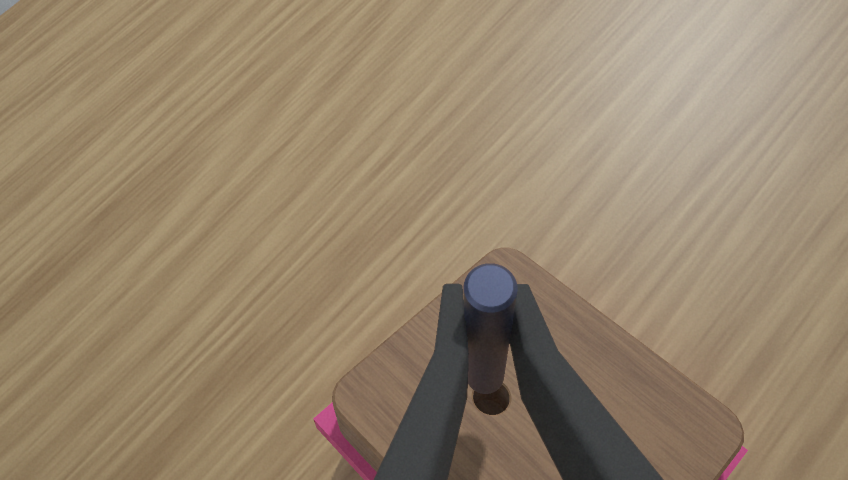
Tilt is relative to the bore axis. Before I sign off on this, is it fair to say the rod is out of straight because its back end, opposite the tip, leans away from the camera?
No

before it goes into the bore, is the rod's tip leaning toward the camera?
no

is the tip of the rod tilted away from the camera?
yes

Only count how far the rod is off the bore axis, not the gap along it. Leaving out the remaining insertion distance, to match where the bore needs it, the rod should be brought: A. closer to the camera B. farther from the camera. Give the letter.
B

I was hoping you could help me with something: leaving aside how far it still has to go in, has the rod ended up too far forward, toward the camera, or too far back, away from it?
forward

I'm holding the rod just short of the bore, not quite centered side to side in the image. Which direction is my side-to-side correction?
Rightward.

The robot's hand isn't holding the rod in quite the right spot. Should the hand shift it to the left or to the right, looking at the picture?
It should shift it to the right.

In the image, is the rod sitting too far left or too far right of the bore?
Left
